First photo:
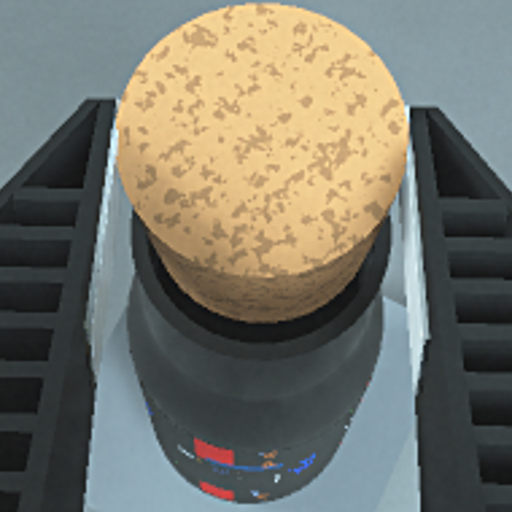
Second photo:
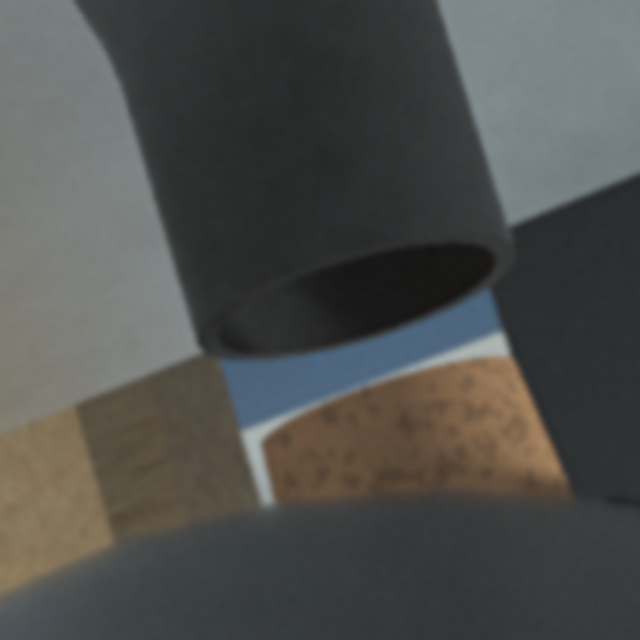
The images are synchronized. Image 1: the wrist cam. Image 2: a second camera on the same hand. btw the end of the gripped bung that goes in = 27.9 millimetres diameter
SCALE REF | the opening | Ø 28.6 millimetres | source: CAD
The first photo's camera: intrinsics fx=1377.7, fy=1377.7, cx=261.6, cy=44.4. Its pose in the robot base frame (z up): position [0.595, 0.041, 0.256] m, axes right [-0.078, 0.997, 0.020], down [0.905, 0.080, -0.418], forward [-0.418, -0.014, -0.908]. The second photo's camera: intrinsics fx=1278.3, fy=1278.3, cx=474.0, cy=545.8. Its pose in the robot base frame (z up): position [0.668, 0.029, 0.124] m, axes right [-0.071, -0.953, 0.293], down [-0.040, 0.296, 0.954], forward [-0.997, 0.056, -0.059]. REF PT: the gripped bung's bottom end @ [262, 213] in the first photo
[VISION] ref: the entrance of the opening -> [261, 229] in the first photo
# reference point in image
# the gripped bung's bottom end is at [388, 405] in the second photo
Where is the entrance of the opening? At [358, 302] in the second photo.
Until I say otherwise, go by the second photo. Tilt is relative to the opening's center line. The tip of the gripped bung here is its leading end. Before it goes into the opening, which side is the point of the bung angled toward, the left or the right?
It's angled toward the left.

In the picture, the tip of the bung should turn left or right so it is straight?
right

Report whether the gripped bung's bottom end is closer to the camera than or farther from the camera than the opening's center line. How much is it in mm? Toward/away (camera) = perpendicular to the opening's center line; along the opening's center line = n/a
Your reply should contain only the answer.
closer, 1.4 mm

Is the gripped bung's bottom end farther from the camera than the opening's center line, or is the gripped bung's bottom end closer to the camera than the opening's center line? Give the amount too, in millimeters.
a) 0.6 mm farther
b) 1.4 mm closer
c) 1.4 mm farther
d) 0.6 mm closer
b
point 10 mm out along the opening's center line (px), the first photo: [263, 204]
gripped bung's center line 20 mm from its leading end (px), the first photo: [261, 151]
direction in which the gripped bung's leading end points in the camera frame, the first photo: [0.01, 0.43, 0.90]
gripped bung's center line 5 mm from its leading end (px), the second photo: [404, 454]
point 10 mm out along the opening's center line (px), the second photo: [388, 398]
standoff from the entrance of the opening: 10.9 mm
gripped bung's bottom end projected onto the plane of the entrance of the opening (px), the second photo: [355, 299]
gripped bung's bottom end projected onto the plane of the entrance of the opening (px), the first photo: [261, 240]
